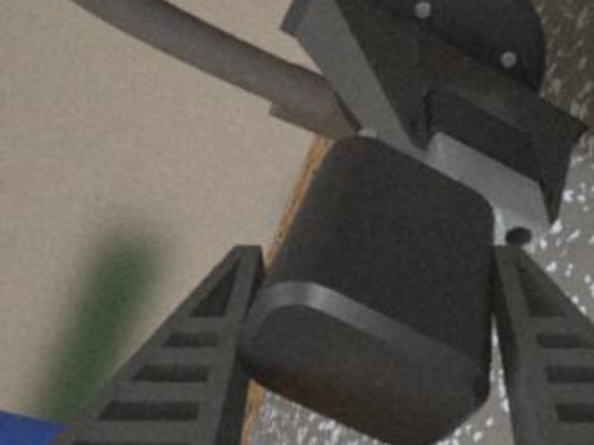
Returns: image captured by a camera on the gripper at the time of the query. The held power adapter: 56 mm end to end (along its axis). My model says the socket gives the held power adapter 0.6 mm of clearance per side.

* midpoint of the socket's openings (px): [483, 220]
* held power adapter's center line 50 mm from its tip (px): [364, 345]
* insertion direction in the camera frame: [0.06, -0.64, 0.76]
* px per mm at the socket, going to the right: 4.6
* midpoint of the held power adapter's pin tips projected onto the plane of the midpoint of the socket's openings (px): [410, 151]
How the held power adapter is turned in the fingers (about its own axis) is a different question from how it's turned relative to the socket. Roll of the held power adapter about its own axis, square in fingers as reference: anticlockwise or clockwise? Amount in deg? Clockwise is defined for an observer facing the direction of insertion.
clockwise, 27°
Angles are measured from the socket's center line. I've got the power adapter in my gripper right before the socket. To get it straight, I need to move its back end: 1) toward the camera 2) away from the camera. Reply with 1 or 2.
2
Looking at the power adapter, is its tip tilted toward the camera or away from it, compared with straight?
away
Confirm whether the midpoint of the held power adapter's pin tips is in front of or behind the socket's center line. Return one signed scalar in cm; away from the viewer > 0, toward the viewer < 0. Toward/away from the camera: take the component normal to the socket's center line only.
-2.02
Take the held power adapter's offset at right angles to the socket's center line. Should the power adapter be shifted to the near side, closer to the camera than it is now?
No
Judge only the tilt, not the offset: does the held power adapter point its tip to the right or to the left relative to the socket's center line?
right
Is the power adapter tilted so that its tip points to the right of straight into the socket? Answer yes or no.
yes
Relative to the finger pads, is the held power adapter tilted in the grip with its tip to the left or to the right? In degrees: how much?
right, 10°
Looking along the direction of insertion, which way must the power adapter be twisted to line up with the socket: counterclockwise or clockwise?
clockwise
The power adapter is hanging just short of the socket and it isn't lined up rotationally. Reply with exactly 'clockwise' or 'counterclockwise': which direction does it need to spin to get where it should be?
clockwise
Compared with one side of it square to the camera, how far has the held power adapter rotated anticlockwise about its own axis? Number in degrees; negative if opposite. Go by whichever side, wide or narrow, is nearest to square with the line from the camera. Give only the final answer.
-16
